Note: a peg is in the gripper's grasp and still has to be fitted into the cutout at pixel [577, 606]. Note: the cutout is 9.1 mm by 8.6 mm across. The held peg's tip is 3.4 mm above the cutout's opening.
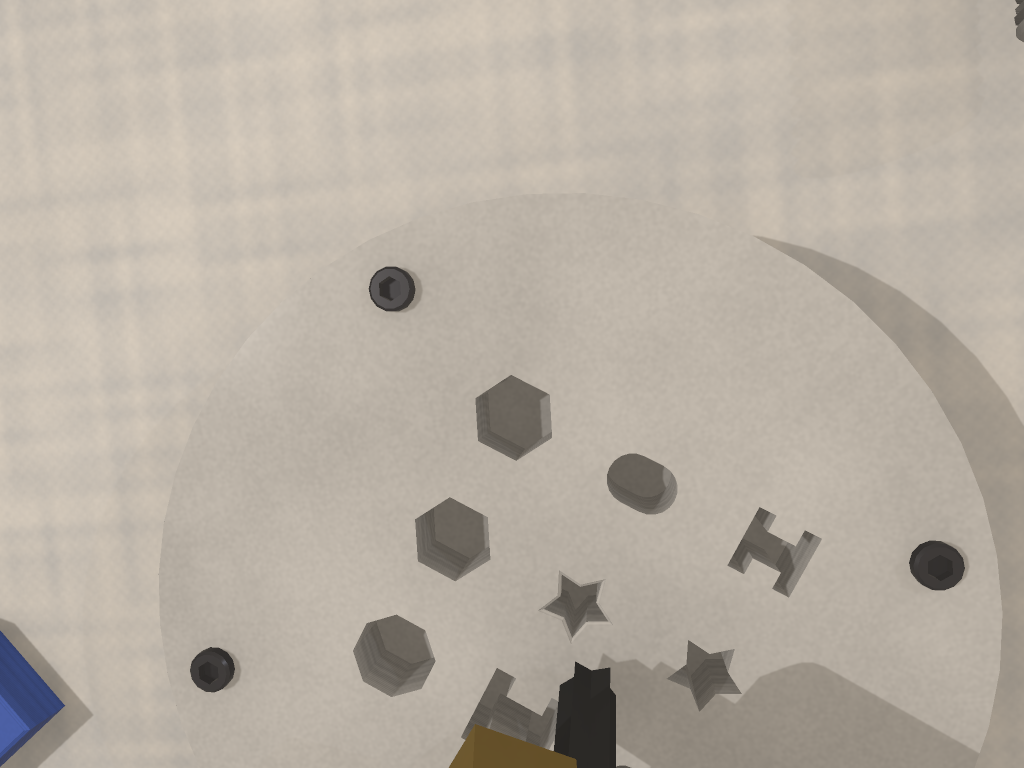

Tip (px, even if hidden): (589, 680)
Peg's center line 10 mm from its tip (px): (586, 739)
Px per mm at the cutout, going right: 7.3
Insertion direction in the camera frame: [0.13, -0.06, 0.99]
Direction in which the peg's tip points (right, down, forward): [0.12, -0.37, 0.92]
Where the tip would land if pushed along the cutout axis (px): (589, 669)

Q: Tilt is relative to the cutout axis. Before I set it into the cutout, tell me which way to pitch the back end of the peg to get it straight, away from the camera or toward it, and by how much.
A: Toward the camera by 18.2°

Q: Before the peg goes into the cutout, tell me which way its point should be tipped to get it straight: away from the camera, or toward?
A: Away

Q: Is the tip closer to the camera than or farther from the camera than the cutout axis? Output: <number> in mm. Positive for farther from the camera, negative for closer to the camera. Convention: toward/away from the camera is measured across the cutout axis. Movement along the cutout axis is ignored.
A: +8.8

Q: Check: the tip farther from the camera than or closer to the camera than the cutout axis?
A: Farther
